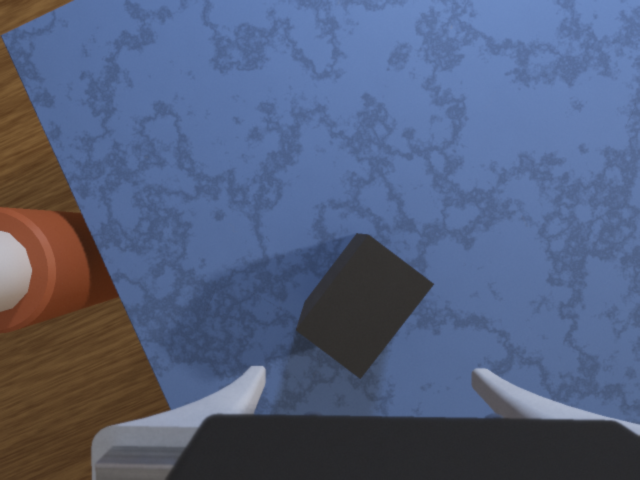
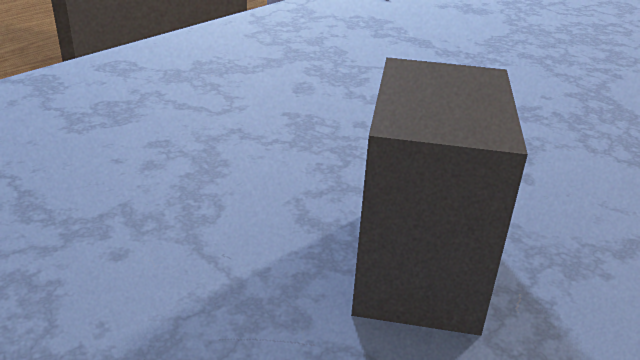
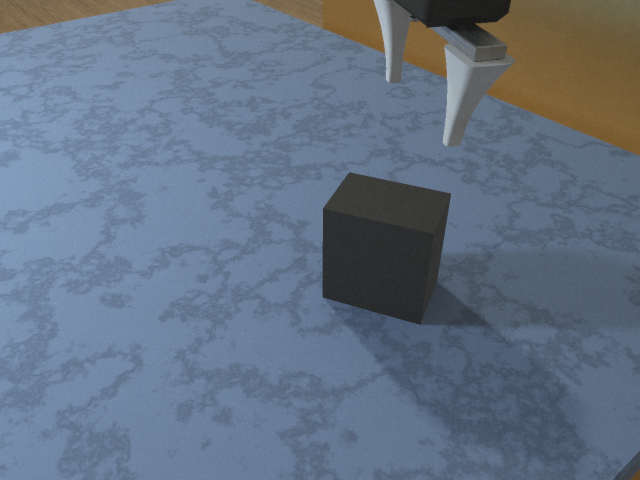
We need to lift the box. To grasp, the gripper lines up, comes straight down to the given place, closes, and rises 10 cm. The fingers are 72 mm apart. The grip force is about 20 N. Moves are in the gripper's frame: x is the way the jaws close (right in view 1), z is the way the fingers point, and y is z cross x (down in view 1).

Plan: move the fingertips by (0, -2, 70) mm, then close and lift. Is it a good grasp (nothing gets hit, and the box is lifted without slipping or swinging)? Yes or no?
Yes

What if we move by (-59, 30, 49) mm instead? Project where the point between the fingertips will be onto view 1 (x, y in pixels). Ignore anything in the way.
(238, 389)

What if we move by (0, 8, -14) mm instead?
(373, 424)
